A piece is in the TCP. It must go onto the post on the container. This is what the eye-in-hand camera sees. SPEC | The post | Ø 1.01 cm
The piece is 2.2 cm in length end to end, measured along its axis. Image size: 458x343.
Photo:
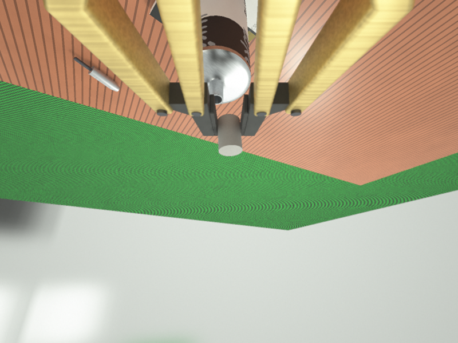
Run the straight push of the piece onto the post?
No. Swing the piece's back end 3° left and 3° toward the camera, pivoting on its leading end. Move the piece 8.1 mm left and 3.8 mm away from the camera. Then guide it straight on.
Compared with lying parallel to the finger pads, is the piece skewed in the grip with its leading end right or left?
left
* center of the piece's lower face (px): (228, 120)
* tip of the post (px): (216, 99)
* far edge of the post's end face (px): (216, 104)
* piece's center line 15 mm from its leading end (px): (229, 141)
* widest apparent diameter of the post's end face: 15 px
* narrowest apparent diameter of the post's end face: 10 px
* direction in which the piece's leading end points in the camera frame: [-0.06, -0.93, 0.37]
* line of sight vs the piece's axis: 55°
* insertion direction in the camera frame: [-0.01, -0.91, 0.42]
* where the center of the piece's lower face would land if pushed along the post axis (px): (228, 95)
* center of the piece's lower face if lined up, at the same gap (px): (215, 124)
